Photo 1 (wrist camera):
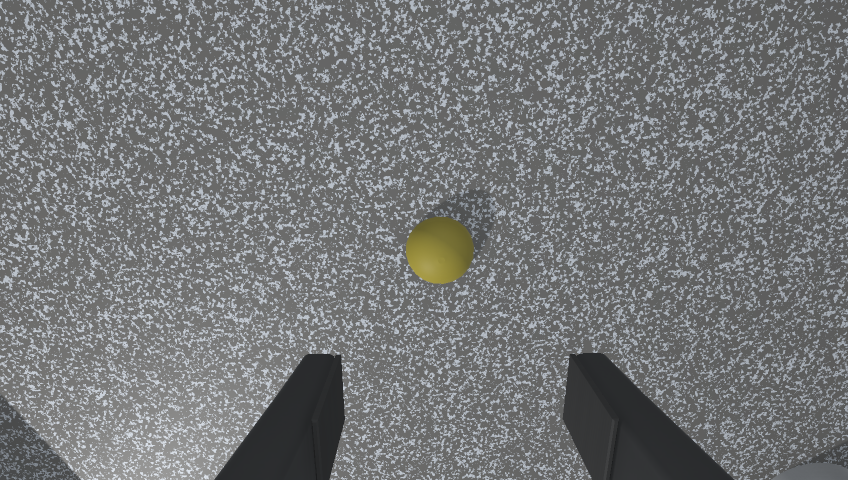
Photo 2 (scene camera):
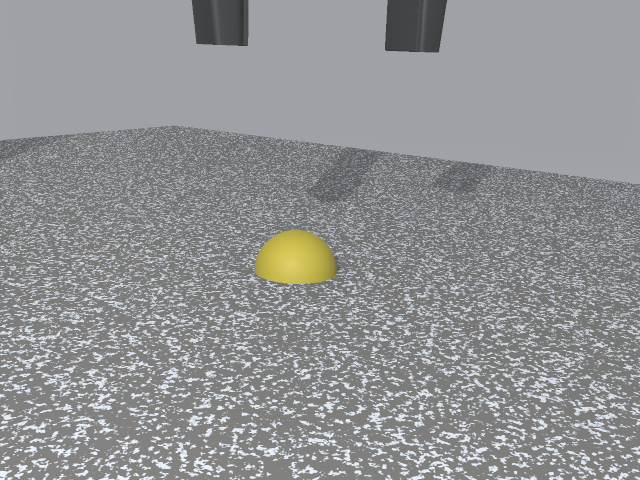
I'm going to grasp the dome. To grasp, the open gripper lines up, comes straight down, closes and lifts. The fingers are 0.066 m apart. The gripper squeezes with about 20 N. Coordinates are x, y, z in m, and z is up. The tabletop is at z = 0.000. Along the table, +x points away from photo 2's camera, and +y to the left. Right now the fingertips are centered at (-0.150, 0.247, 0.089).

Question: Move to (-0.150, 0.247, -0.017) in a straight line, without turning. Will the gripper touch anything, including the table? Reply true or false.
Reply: true
